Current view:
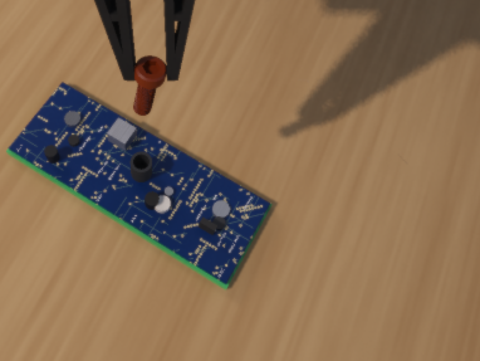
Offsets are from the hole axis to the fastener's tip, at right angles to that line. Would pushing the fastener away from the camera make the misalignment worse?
No
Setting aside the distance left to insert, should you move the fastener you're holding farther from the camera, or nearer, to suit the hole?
Farther
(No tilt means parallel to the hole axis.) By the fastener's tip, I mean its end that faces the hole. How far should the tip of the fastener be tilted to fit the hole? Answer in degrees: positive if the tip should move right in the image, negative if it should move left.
+7°
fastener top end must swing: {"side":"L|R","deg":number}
{"side":"L","deg":7}
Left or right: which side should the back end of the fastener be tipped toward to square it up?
Left
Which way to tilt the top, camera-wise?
Toward the camera.
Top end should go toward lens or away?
toward
